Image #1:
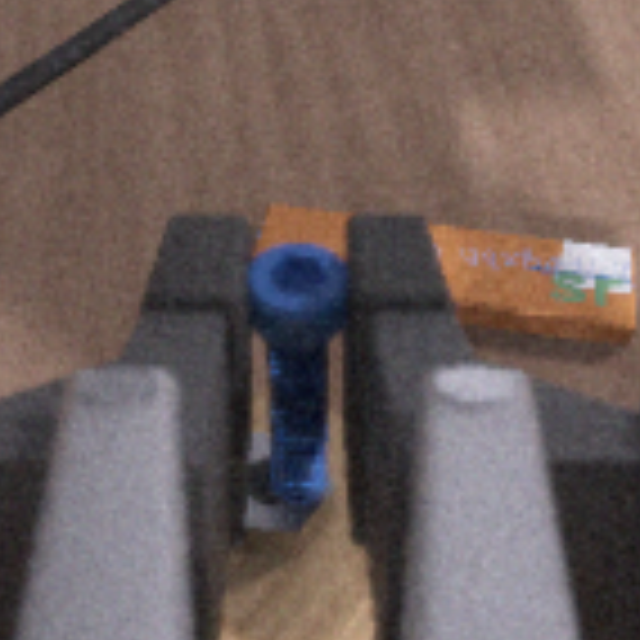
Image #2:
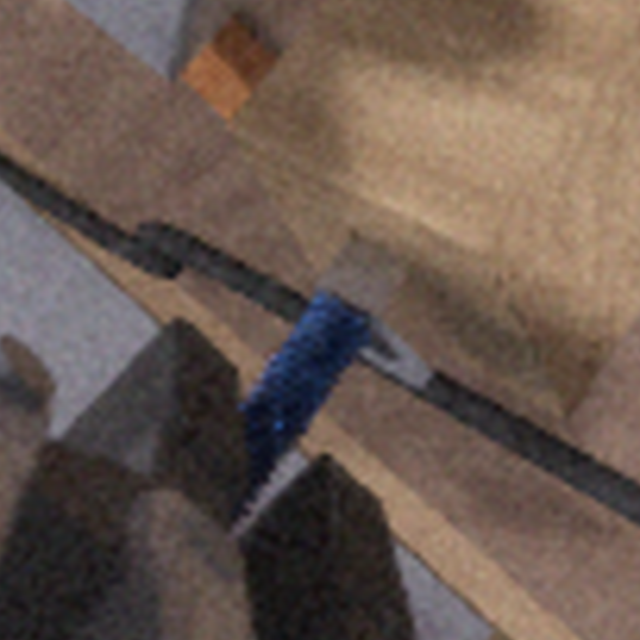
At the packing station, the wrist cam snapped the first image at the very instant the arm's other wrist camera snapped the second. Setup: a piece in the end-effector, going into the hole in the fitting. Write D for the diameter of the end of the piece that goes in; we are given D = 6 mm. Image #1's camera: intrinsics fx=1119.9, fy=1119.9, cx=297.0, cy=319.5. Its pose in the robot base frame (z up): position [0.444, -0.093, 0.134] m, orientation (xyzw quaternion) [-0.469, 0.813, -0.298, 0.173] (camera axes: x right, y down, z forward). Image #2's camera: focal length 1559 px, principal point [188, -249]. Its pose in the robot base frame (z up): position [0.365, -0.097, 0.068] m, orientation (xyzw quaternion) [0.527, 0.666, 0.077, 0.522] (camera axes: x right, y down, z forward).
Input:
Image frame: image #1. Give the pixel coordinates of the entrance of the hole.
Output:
[273, 480]
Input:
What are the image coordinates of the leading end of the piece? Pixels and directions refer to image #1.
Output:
[299, 480]
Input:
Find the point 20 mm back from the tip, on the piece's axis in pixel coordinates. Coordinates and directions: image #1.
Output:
[298, 360]
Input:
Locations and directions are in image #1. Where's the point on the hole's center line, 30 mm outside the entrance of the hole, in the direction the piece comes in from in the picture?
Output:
[267, 293]
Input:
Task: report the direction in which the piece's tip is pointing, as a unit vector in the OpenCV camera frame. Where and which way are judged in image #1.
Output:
[0.01, 0.67, 0.74]
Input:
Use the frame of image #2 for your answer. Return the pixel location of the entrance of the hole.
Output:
[368, 336]
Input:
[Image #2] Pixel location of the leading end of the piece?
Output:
[344, 317]
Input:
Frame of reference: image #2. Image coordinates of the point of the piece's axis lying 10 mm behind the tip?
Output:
[274, 415]
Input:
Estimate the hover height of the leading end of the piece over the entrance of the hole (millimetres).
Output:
0.2
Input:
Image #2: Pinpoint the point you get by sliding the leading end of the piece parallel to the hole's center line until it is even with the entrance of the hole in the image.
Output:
[346, 314]
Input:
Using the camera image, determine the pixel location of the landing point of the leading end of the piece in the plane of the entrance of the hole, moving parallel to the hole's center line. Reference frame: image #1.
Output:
[299, 481]
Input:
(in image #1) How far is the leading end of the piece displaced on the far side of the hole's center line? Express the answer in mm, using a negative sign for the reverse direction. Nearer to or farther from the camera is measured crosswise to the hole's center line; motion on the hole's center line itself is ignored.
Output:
-0.2
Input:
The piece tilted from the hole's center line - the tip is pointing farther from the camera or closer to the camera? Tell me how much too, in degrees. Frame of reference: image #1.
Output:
1.6° closer
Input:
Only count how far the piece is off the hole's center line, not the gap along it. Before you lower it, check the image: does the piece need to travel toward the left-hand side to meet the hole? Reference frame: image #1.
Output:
Yes
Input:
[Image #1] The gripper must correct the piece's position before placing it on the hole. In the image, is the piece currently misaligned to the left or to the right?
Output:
To the right
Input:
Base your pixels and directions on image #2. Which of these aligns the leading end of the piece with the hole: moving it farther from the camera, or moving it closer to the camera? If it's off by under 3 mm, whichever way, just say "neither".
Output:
neither
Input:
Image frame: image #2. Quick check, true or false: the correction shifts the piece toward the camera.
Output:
False
